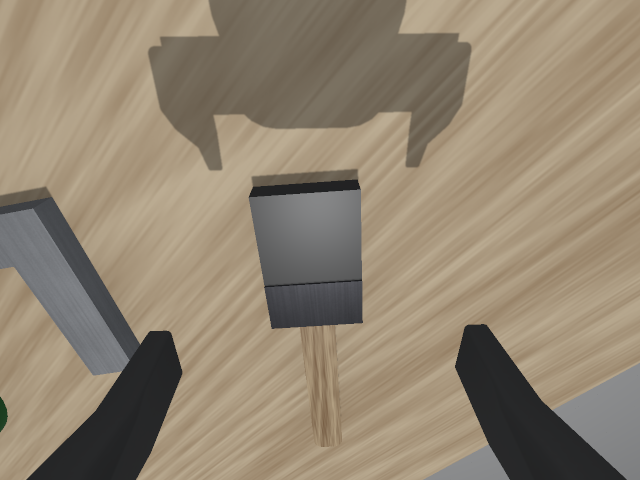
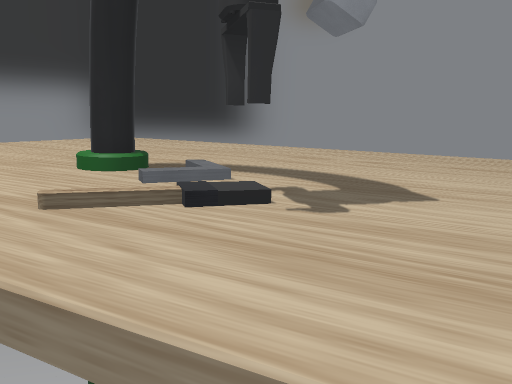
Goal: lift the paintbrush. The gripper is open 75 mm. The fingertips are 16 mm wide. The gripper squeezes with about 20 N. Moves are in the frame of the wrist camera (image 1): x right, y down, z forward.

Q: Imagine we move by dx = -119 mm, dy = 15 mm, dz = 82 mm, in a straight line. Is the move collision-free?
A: Yes
